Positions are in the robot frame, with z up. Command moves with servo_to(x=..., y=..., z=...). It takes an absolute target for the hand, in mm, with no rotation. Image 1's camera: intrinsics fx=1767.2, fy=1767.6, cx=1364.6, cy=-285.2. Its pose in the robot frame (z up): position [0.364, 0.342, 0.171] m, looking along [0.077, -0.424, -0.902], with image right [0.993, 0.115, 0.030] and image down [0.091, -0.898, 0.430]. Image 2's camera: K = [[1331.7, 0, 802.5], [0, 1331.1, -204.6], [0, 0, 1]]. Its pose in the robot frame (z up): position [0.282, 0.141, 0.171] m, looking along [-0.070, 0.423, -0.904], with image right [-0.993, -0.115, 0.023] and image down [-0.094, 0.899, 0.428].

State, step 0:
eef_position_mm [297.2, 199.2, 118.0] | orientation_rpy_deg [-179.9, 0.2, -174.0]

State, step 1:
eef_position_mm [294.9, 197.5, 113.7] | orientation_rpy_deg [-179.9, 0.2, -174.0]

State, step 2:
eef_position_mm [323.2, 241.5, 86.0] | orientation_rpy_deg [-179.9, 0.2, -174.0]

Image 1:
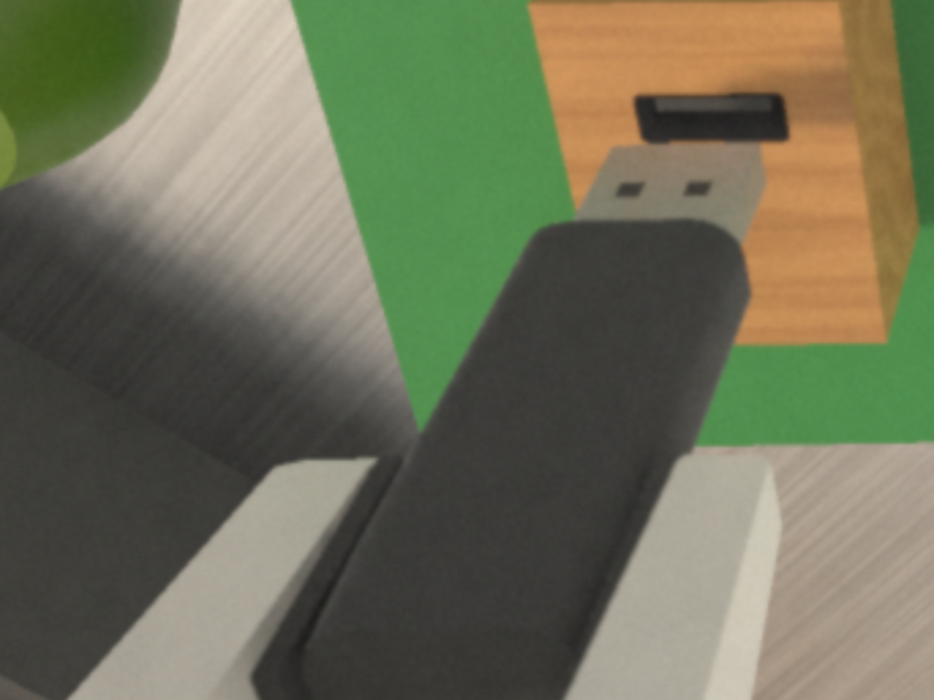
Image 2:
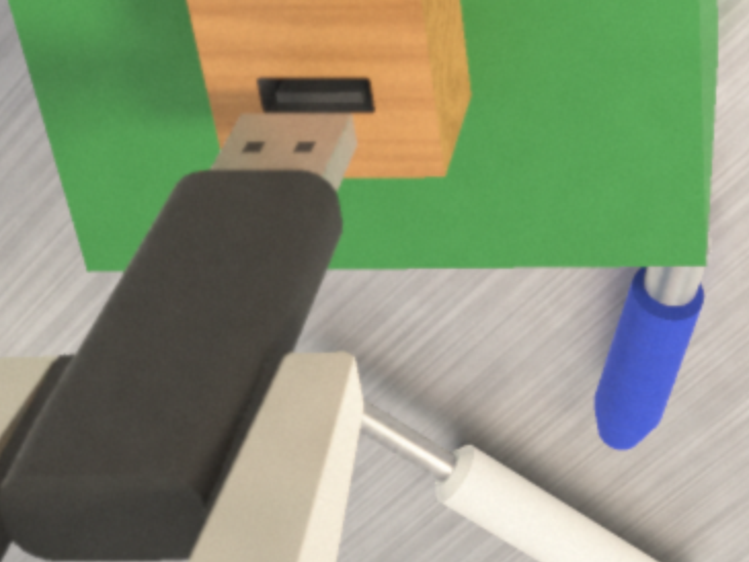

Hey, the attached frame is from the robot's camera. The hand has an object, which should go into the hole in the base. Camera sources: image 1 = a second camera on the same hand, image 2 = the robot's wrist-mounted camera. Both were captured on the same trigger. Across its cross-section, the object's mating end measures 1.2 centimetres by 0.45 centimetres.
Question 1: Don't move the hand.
servo_to(x=323.2, y=241.5, z=86.0)
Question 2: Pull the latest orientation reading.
[-179.9, 0.2, -174.0]
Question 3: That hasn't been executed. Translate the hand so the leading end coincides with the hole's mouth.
servo_to(x=323.2, y=241.6, z=80.2)
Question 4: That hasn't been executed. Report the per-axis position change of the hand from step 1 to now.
[28.3, 44.0, -27.7]
